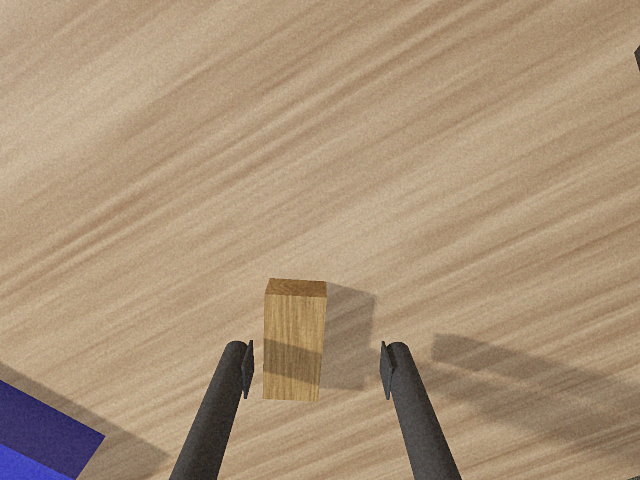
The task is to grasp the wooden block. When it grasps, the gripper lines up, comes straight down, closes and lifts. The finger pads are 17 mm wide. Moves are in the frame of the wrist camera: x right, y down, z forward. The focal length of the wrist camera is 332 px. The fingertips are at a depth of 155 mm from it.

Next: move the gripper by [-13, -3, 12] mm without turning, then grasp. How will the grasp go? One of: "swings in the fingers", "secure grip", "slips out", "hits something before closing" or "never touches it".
secure grip
